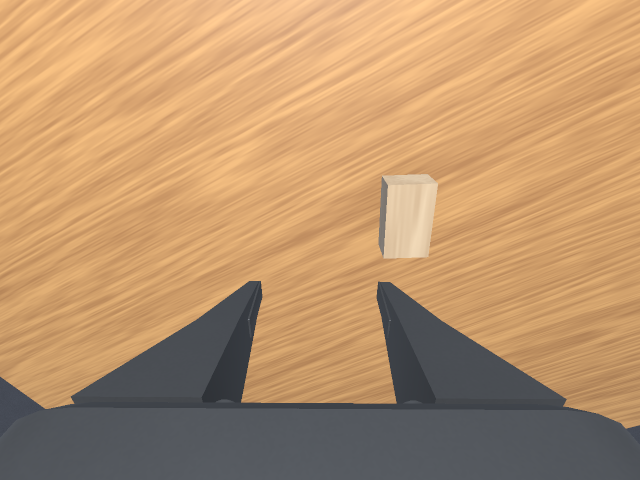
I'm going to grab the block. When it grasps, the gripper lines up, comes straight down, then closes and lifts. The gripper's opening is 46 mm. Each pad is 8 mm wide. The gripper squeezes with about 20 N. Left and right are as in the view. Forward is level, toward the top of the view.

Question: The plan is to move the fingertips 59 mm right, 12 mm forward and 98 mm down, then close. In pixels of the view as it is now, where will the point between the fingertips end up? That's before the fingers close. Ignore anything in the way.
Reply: (409, 185)

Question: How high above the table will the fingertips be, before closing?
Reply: 13 mm

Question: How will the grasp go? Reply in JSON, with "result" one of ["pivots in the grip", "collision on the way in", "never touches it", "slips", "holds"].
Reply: {"result": "holds"}

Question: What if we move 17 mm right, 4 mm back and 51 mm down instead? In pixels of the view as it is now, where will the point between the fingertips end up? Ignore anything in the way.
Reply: (351, 239)

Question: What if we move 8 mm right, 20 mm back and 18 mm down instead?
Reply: (337, 300)

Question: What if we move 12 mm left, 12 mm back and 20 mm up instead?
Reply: (285, 349)

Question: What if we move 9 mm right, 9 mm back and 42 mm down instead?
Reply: (336, 255)
